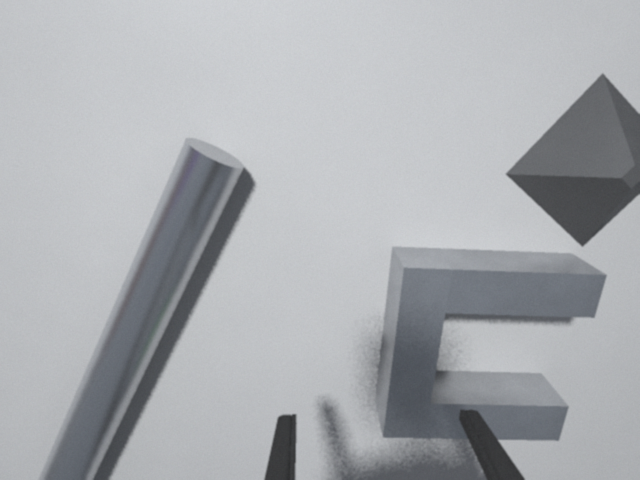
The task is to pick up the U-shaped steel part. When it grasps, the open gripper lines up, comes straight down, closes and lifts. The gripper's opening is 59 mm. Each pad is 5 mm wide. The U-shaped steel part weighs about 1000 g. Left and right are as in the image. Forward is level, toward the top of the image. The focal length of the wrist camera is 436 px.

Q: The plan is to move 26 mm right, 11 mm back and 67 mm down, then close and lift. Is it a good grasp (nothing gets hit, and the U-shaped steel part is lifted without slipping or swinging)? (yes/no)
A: yes

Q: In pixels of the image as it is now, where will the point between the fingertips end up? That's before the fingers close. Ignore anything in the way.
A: (406, 339)

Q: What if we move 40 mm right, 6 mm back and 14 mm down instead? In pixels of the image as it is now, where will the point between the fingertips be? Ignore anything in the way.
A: (472, 401)
